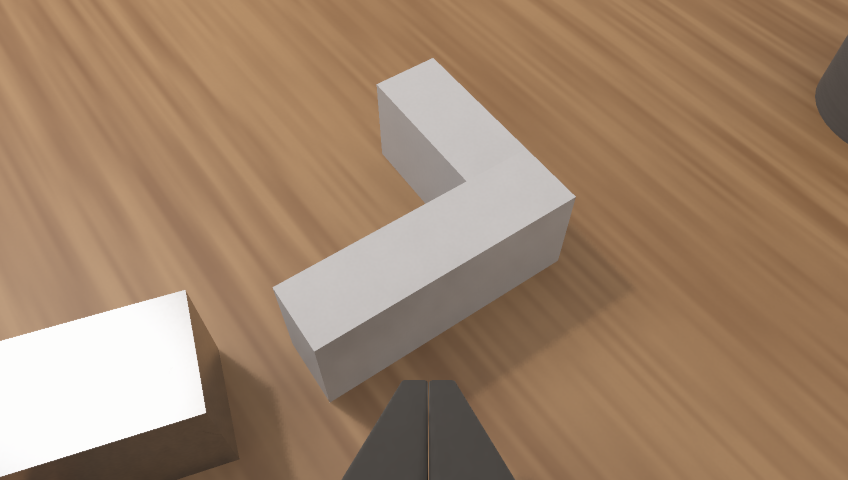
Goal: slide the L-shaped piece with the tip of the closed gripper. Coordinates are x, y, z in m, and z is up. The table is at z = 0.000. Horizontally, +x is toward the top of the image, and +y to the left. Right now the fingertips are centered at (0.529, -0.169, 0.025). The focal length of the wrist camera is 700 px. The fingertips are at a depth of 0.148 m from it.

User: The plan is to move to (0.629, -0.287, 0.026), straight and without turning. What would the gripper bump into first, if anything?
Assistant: Nothing
